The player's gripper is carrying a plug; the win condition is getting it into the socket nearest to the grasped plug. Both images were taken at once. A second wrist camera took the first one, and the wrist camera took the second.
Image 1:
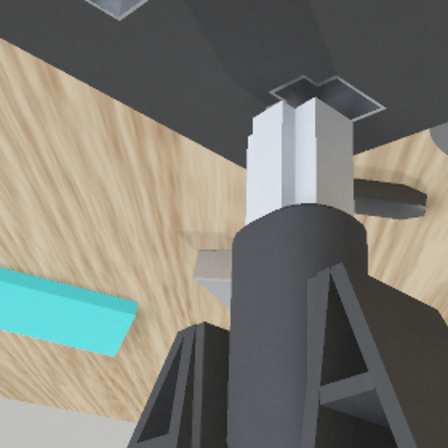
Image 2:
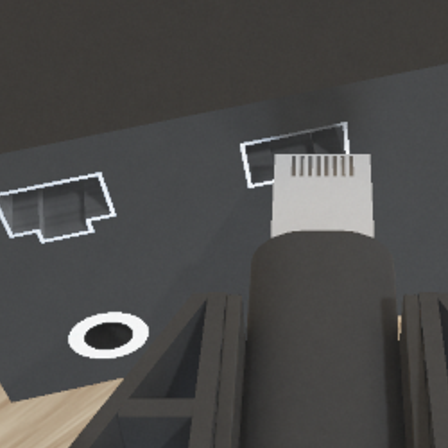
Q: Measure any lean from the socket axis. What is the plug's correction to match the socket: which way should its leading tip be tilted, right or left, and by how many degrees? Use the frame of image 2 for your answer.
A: Left, 11 degrees
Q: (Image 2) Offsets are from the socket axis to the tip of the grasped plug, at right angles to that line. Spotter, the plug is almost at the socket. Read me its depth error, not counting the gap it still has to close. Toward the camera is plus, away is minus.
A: -1.5 mm
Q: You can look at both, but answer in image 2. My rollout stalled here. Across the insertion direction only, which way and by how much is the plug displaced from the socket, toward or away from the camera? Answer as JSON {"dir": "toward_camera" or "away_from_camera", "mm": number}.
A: {"dir": "away_from_camera", "mm": 1.5}
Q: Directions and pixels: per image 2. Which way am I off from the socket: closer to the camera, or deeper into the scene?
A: Deeper into the scene.
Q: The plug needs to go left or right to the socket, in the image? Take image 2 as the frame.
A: Left
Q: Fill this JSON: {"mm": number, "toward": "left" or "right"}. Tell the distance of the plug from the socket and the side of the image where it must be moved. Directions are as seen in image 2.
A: {"mm": 2.6, "toward": "left"}
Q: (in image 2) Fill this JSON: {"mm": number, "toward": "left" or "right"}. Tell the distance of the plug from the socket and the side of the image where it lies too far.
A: {"mm": 2.6, "toward": "right"}
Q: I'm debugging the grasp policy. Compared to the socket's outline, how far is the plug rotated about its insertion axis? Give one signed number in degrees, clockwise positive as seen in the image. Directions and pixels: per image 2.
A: 5°
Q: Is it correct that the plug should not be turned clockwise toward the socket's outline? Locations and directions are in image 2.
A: Yes
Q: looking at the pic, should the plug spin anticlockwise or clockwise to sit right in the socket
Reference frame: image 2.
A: anticlockwise
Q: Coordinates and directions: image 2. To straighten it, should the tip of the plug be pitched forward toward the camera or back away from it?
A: The tip should be pitched forward toward the camera.
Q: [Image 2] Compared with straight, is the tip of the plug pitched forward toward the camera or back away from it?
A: The tip is pitched back away from the camera.
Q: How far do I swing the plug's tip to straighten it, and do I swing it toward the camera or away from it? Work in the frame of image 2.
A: 5°, toward the camera
